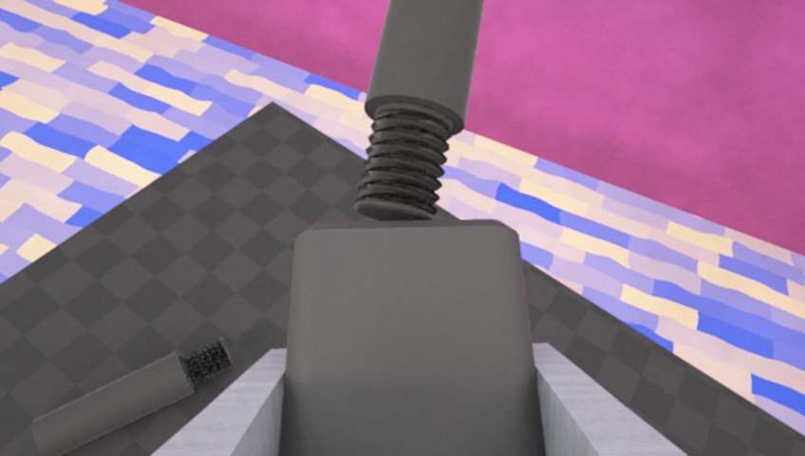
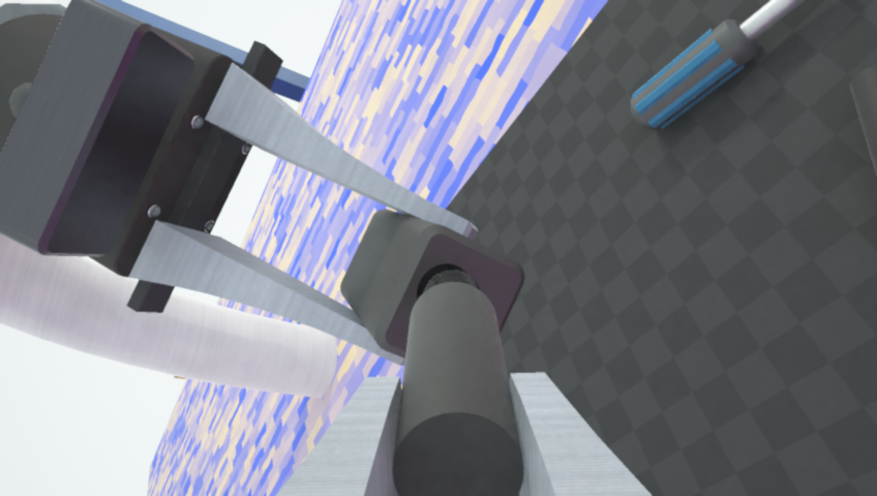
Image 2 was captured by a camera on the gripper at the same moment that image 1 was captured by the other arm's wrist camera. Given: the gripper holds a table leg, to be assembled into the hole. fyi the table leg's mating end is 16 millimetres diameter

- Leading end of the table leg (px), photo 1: (394, 217)
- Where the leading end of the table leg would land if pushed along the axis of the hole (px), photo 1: (394, 246)
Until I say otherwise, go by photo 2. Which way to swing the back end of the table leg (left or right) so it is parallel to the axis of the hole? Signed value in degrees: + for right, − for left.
19
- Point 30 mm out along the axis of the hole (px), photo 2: (488, 320)
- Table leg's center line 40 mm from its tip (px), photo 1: (432, 26)
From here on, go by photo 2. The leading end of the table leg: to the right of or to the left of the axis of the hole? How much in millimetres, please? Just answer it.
0.0 mm
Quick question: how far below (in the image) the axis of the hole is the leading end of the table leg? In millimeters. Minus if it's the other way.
0.0
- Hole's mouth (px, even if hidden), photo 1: (394, 246)
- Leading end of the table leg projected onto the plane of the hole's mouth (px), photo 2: (445, 293)
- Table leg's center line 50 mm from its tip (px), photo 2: (455, 380)
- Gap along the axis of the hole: 5.9 mm
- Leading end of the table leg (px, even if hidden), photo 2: (452, 297)
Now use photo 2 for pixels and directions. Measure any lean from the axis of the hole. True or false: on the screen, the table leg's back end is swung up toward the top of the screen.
False
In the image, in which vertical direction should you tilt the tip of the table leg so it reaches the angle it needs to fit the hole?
Down
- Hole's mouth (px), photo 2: (445, 293)
